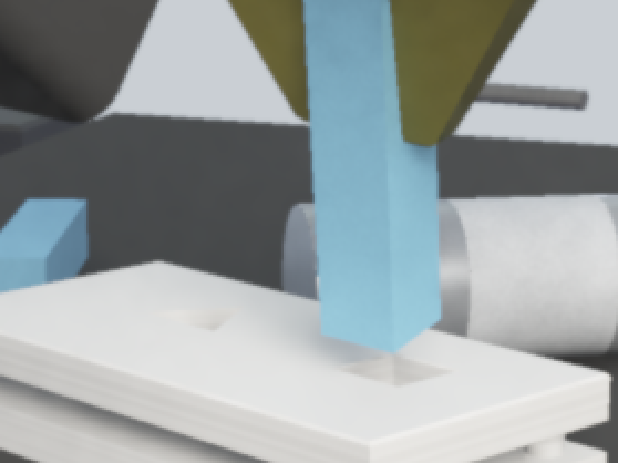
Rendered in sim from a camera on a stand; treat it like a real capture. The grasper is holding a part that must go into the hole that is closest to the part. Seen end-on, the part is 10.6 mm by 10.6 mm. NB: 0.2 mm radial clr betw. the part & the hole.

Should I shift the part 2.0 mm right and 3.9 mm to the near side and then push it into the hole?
Not yet. That move goes the wrong way. Swing the part's upper end 3° right and 12° to the far side, pivoting on its leading end. Roll it 10° clockwise, as seen from its upper end. Shift the part 2.0 mm right and 3.9 mm to the far side. Then slide it straight in.

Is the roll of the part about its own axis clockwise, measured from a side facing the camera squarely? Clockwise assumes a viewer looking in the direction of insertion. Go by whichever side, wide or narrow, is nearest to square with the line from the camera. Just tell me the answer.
yes

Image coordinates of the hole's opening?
[395, 369]

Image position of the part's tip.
[381, 326]

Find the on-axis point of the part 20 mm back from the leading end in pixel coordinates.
[375, 177]

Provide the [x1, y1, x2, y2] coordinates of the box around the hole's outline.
[334, 353, 457, 386]

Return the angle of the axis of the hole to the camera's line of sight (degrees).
75

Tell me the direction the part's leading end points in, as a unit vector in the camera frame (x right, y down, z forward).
[0.07, 0.88, 0.47]

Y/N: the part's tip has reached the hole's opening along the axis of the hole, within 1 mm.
no

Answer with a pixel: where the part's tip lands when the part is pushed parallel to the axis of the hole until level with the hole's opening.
[379, 377]

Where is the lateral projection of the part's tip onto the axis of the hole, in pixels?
[397, 319]
